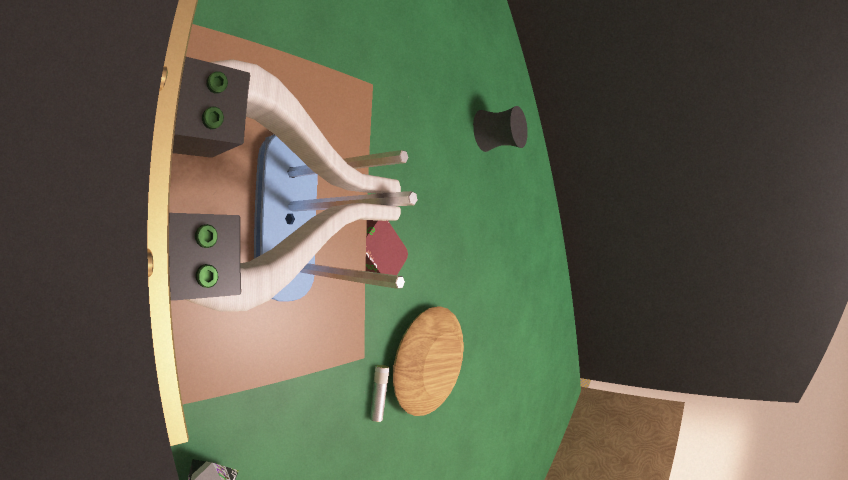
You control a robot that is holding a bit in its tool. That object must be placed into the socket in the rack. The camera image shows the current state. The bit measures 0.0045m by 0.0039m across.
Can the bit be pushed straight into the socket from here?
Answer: No. Twist the bit 12 degrees counterclockwise, as seen from its rear end. Move the bit 5.3 mm down in the image and 0.8 mm closer to the camera. Then slide it straight in.
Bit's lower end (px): (291, 206)
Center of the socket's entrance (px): (290, 218)
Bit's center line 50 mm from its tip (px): (371, 200)
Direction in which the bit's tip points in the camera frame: [-0.77, -0.02, 0.63]
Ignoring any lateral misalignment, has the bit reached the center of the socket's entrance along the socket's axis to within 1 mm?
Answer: Yes
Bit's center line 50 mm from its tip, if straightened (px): (374, 203)
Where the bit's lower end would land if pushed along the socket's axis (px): (291, 206)
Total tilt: 2 degrees
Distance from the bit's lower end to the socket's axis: 5.3 mm
